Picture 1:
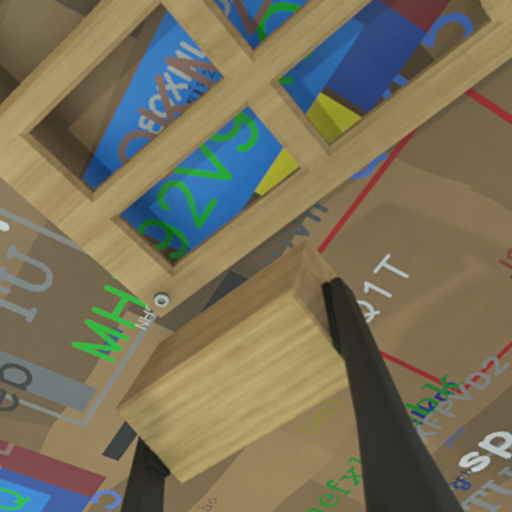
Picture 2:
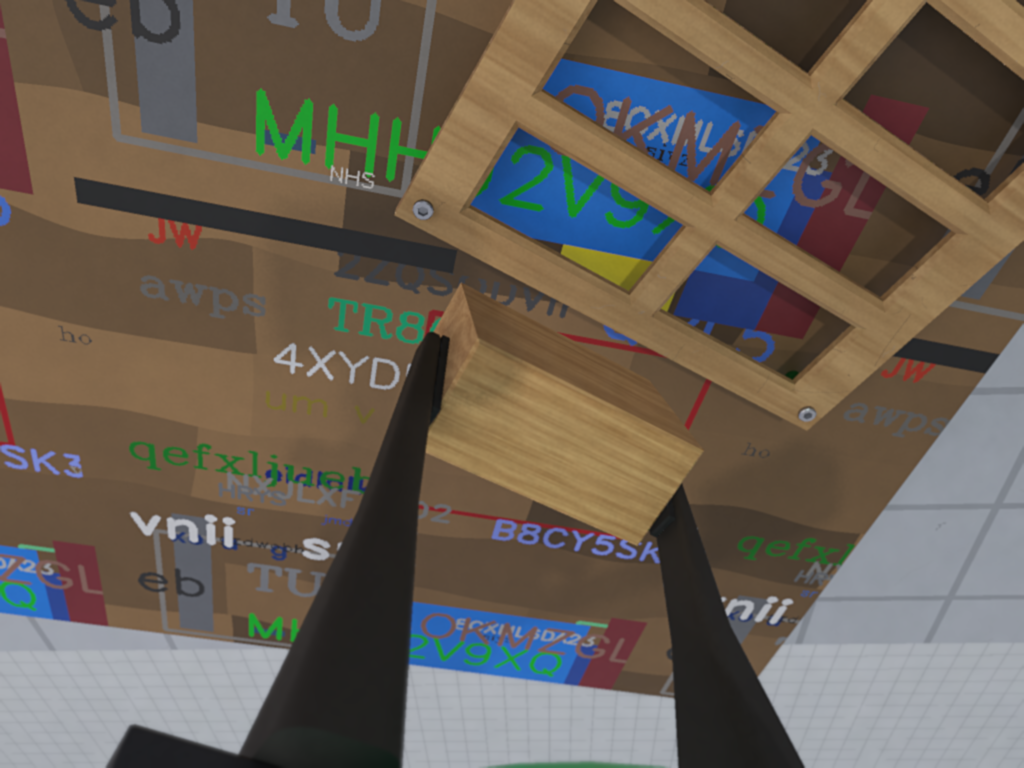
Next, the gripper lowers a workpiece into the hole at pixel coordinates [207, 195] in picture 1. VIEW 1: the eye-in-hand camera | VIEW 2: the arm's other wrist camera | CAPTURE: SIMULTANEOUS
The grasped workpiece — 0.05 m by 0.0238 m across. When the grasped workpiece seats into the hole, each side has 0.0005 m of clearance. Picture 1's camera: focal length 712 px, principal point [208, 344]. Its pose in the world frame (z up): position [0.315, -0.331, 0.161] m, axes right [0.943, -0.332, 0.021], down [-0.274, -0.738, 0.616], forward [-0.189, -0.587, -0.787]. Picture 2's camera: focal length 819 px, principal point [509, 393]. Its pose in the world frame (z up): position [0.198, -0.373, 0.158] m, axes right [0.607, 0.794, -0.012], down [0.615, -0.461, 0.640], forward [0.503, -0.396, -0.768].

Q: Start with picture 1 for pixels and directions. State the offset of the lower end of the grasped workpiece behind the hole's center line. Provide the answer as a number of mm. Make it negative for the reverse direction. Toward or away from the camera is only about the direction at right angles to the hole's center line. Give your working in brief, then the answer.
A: Picture 1: leading end at [257, 327], hole at [207, 195]
Picture 2: leading end at [531, 376], hole at [578, 220]
Let g be the gap along the axis, d the offset away from picture 1's camera, and s the offset to the right in picture 1
s ≈ 10.5 mm
In picture 1 it looks 34.4 mm out along the axis: 0.44 g + 0.9 d - 0.05 s = 34.4
In picture 2 it looks -14.4 mm across the axis (right is positive): -0.97 d + 0.25 s = -14.4
Solving: g = 43.5 mm, d = 17.6 mm
=> 17.6
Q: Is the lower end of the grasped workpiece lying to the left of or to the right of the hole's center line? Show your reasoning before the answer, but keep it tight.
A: Leading end at [257, 327], hole at [207, 195]
Gap along the axis ≈ 43.1 mm
Pushed straight in, it lands at [247, 244]
Its miss has a component of 34.8 px to the right
Scale that way ≈ 3.31 px/mm
Offset = 34.8 / 3.31 = 10.5 mm
=> Right
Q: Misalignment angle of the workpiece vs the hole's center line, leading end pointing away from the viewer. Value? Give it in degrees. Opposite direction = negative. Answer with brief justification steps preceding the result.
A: Leading end at [257, 327]
30 mm back along its center line: [238, 378]
If it were straight, that would be at [267, 405]
The difference has a component of 24.3 px toward the viewer
At about 3.28 px/mm, that's 24.3 / 3.28 = 7.4 mm
Its tail end leans asin(7.4 / 30) = 14° that way, so its leading end points away from the viewer
=> 14
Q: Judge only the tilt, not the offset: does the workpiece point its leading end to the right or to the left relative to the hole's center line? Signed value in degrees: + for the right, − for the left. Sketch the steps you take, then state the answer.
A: Leading end at [257, 327]
30 mm back along its center line: [238, 378]
If it were straight, that would be at [267, 405]
The difference has a component of 27.2 px to the left
At about 4.41 px/mm, that's 27.2 / 4.41 = 6.2 mm
Its tail end leans asin(6.2 / 30) = 12° that way, so its leading end points to the right
=> 12
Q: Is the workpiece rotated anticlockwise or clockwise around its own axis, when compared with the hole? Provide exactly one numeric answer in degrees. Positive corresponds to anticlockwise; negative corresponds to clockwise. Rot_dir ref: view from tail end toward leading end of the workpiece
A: 0
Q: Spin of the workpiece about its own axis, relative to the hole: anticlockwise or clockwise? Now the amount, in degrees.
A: 0°
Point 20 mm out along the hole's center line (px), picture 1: [209, 228]
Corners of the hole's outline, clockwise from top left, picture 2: [518, 130], [687, 229], [630, 298], [468, 210]
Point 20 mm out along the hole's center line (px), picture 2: [582, 260]
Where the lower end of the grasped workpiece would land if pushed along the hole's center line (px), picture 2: [530, 276]
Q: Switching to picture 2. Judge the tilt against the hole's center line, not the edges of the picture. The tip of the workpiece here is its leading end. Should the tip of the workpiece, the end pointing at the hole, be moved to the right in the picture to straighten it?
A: Yes
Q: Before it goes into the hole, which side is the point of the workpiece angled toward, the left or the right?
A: It's angled toward the left.
